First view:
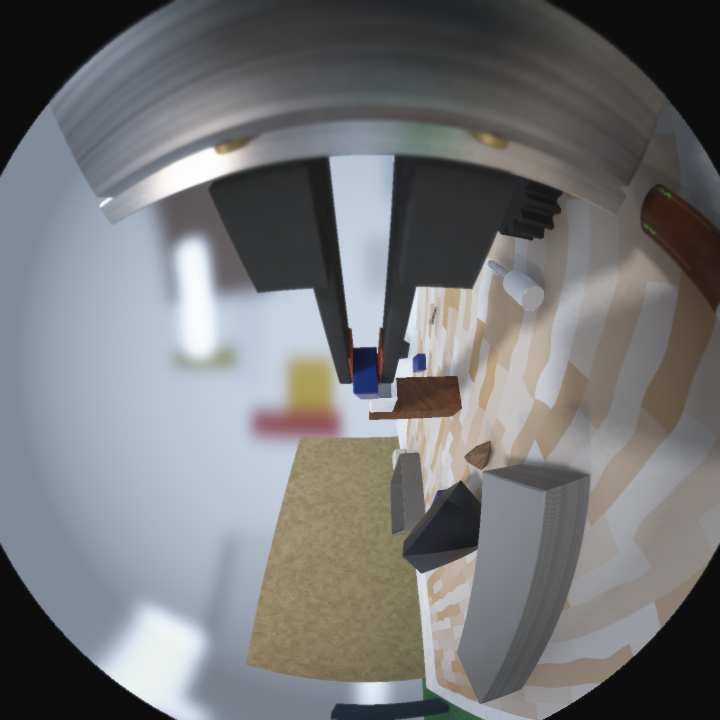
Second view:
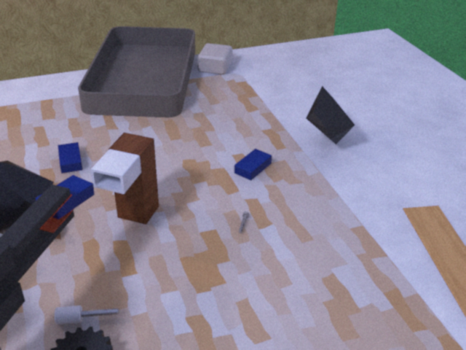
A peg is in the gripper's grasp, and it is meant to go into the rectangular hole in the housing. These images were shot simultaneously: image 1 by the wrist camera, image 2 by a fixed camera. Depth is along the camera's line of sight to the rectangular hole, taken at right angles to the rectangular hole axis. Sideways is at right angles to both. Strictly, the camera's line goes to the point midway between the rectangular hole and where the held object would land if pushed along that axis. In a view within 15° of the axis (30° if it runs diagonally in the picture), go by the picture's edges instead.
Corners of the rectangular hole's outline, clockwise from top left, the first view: [372, 365], [392, 364], [393, 397], [373, 398]
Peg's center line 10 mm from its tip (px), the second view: [74, 190]
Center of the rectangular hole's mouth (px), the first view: [383, 381]
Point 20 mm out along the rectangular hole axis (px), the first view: [384, 368]
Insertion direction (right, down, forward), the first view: [0.03, 0.43, 0.90]

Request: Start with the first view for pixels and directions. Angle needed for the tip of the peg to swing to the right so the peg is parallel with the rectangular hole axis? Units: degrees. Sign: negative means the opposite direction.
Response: -2

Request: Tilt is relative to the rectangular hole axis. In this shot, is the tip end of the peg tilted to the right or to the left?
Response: It's tilted to the right.

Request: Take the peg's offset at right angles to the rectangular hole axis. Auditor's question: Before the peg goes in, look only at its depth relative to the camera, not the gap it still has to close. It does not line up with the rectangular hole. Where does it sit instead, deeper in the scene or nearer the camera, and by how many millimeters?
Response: Nearer the camera, 8 mm

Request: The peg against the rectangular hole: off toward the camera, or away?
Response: toward the camera

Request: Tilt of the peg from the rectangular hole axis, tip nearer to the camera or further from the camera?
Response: Further
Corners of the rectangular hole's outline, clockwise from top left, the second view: [93, 171], [120, 177], [121, 191], [95, 185]
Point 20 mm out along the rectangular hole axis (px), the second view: [94, 196]

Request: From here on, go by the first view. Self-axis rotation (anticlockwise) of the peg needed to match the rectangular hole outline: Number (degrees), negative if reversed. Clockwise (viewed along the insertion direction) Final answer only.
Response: 0
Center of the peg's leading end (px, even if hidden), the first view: [369, 381]
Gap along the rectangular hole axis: 20 mm
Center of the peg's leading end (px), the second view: [84, 184]
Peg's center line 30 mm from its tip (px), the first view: [366, 372]
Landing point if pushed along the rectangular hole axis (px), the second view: [97, 169]
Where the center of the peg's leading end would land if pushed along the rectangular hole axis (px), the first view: [369, 392]
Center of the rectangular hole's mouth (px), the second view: [107, 181]

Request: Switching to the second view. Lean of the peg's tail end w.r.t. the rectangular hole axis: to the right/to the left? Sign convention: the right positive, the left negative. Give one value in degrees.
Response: -12

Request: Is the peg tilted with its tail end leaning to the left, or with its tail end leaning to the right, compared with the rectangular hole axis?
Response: Left
